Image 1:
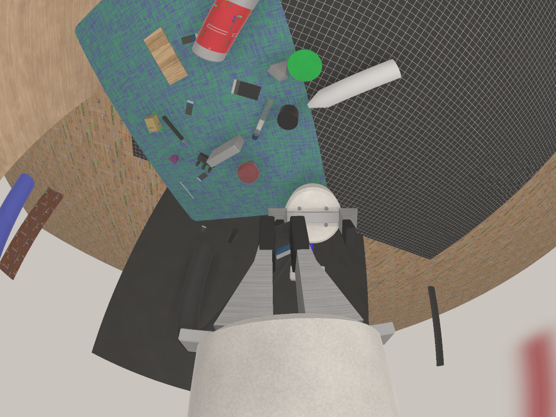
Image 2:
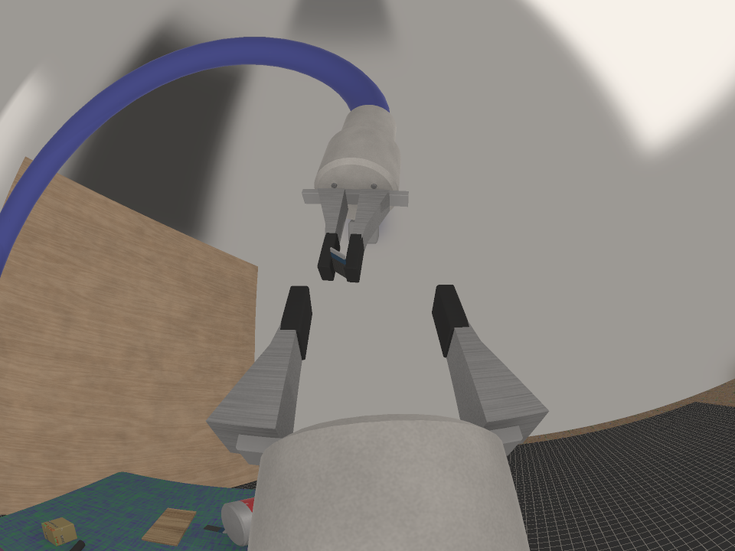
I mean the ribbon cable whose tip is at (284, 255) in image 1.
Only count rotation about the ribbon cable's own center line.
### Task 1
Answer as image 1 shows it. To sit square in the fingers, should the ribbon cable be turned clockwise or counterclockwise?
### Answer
Clockwise

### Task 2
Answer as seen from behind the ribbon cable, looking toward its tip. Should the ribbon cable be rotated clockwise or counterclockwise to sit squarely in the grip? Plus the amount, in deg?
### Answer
Clockwise, 28.3 degrees

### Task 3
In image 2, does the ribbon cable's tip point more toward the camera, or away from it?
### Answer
Toward

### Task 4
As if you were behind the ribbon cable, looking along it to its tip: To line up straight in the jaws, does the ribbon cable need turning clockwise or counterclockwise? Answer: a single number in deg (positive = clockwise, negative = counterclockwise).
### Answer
28.3
